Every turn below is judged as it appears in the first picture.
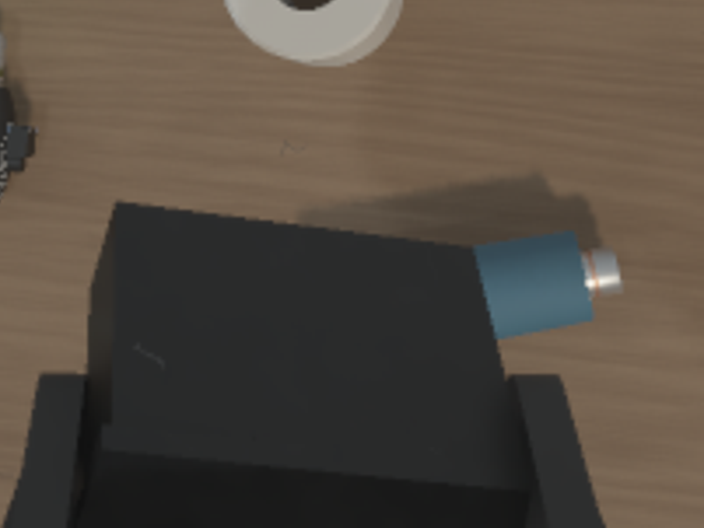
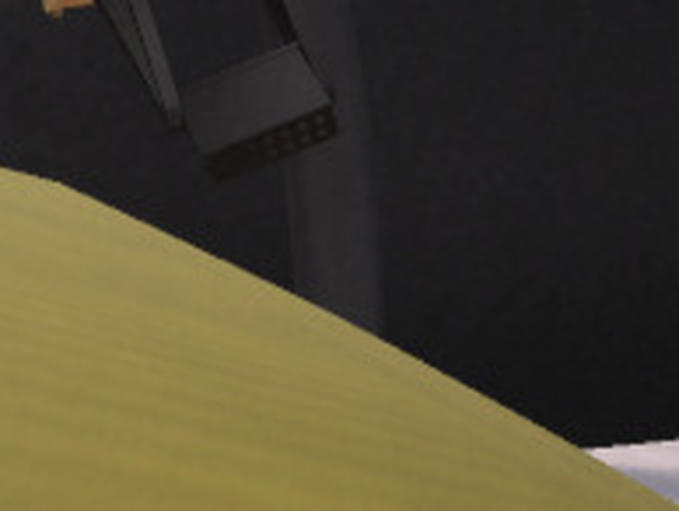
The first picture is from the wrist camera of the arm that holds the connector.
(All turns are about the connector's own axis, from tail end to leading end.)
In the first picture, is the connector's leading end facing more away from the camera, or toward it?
away

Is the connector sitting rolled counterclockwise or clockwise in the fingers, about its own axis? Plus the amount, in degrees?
clockwise, 13°
